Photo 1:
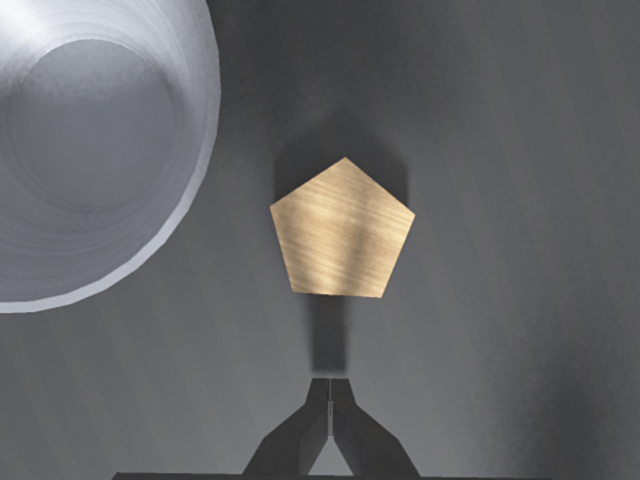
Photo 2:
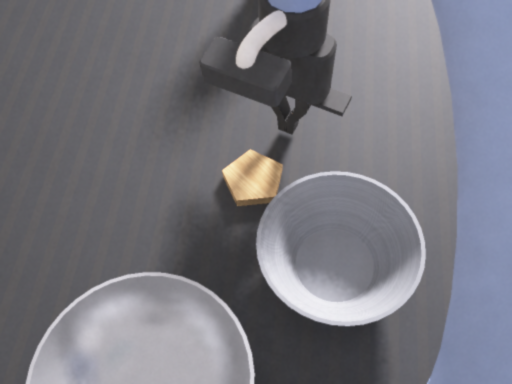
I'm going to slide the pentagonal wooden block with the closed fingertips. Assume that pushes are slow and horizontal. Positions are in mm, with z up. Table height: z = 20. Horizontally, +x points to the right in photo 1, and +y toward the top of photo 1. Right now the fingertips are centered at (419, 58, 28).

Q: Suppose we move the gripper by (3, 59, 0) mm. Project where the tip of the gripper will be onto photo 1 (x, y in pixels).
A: (338, 267)

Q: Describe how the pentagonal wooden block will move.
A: It slides along with almost no turn.
